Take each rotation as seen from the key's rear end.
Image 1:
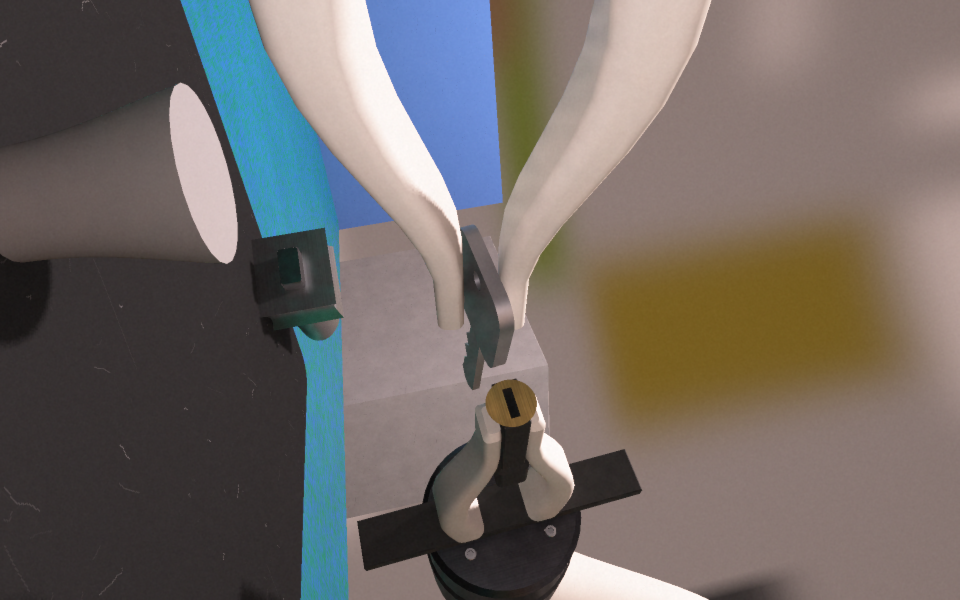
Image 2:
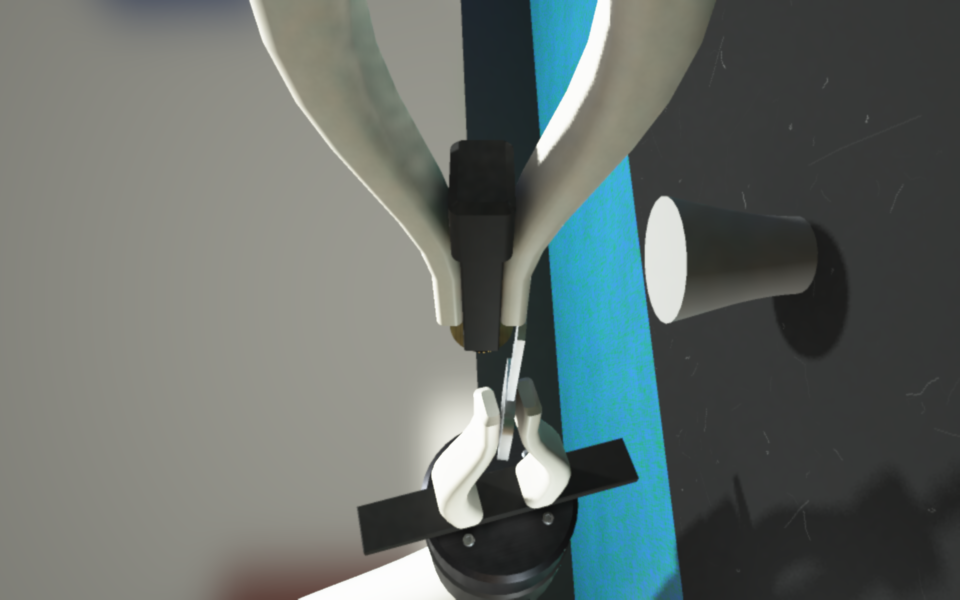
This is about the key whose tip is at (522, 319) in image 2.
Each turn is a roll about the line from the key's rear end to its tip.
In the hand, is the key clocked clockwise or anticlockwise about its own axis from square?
Anticlockwise

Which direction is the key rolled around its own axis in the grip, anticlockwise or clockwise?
Anticlockwise
